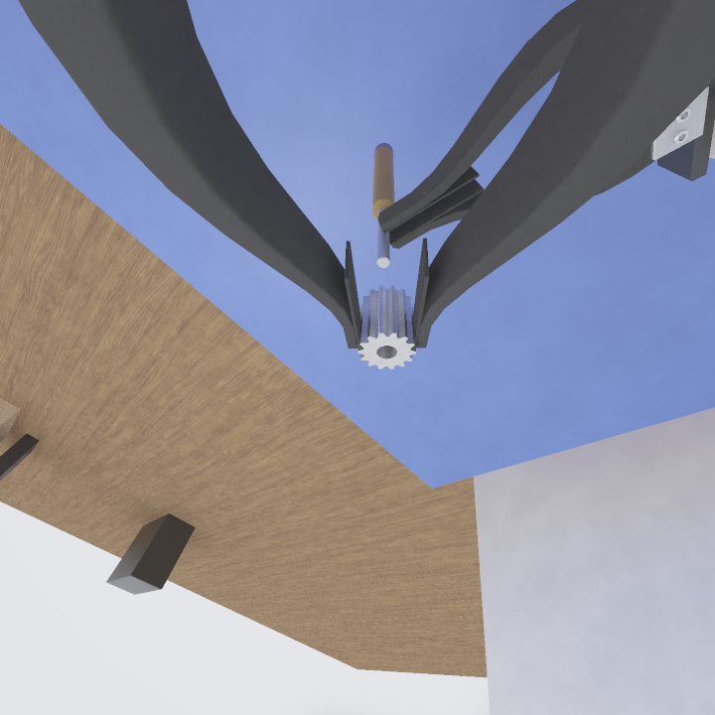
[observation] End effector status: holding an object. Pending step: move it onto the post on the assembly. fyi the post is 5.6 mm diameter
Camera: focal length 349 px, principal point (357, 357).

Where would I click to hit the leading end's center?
(386, 305)
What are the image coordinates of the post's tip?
(383, 263)
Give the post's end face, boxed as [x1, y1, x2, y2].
[377, 258, 389, 268]
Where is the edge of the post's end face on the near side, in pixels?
(383, 258)
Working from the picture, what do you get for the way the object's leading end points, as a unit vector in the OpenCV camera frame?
[0.05, -0.78, 0.62]
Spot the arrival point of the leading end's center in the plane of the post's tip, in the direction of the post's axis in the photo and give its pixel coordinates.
(386, 266)
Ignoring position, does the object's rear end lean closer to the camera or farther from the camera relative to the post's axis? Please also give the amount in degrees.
0°
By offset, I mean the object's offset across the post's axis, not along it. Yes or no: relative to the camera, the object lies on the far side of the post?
Yes
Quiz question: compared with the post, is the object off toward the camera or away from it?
Away from it
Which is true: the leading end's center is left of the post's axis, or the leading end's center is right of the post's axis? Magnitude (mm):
right, 1.2 mm
